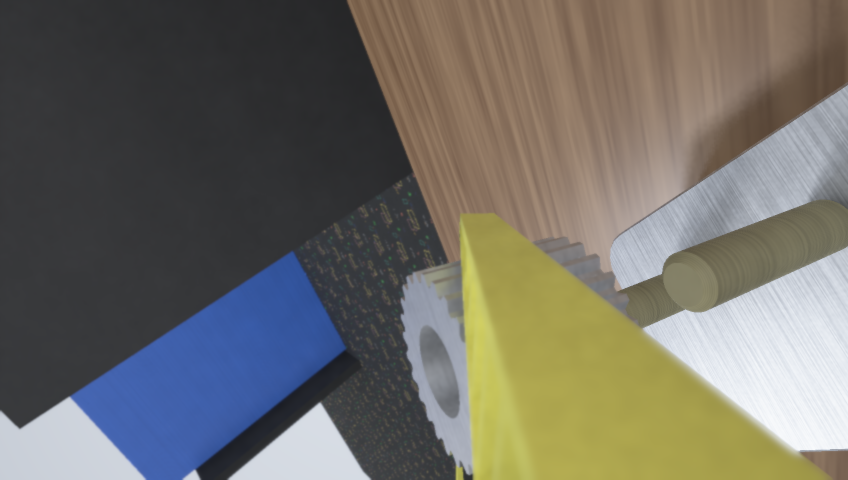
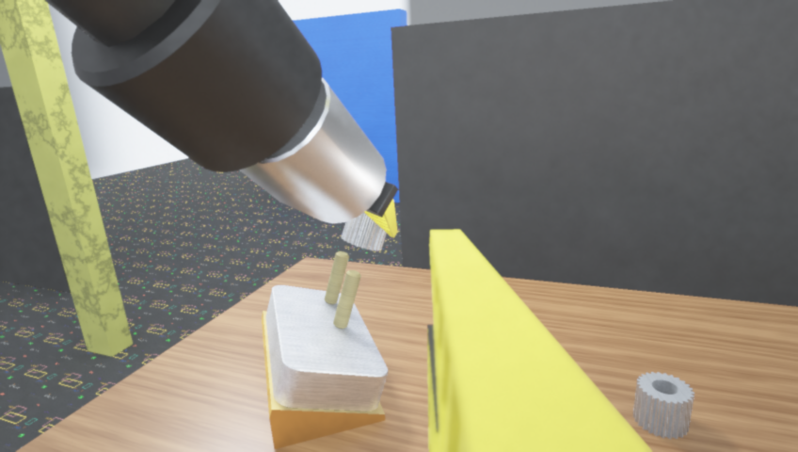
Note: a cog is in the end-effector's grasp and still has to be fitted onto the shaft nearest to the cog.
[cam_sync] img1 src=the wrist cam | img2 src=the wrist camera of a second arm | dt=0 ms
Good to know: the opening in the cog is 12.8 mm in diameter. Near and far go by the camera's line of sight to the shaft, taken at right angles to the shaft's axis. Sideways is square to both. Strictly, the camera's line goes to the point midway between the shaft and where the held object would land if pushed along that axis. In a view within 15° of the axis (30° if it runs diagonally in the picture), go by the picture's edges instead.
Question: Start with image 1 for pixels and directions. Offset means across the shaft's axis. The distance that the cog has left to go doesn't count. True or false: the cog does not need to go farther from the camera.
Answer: True
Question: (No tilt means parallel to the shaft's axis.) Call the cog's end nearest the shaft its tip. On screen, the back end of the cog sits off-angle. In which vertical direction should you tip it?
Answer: Down
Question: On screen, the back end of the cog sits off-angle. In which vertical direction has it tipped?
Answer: Up
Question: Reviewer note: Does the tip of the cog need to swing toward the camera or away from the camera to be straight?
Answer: The tip needs to swing 2° away from the camera.
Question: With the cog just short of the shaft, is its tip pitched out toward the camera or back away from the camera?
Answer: Out toward the camera
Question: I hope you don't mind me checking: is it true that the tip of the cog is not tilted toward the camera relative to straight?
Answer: No
